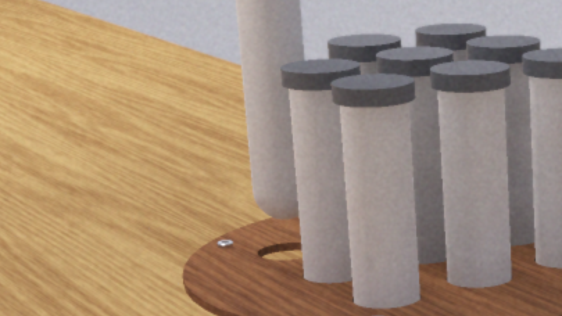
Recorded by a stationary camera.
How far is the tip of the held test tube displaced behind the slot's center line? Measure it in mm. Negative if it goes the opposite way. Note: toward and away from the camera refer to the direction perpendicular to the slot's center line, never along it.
0

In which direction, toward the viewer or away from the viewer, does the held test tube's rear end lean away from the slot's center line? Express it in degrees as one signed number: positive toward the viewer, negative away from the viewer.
0

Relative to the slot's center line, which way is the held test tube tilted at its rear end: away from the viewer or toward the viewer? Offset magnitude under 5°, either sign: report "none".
none

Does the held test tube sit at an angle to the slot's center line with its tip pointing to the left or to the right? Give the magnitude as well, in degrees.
0°
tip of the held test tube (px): (286, 218)
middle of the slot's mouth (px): (289, 251)
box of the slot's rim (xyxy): [257, 242, 320, 259]
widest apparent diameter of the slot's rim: 64 px
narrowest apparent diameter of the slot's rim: 17 px
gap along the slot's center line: 11 mm
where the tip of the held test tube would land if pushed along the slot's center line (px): (288, 251)
